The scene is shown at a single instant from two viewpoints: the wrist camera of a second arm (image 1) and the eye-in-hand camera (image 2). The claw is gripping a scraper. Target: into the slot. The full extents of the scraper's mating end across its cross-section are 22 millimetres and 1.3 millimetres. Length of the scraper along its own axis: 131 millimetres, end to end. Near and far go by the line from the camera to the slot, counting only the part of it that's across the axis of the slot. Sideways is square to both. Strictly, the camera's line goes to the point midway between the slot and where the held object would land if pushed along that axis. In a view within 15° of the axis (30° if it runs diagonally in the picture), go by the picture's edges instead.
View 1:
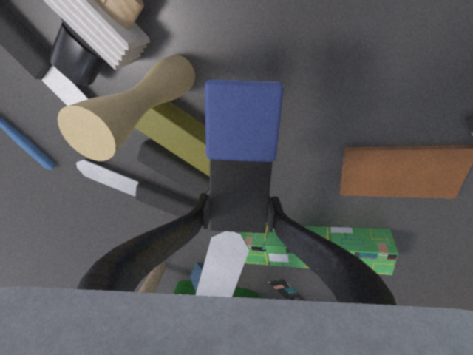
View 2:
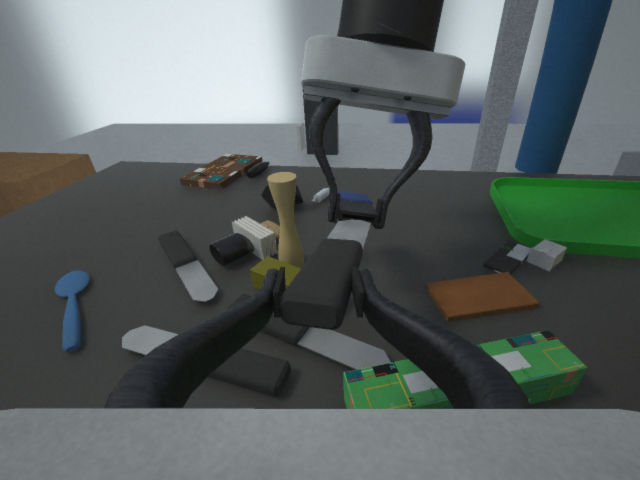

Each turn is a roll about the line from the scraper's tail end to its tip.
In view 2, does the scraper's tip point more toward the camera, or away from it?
away

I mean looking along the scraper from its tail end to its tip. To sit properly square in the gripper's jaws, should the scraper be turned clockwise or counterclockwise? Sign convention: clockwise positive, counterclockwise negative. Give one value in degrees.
0
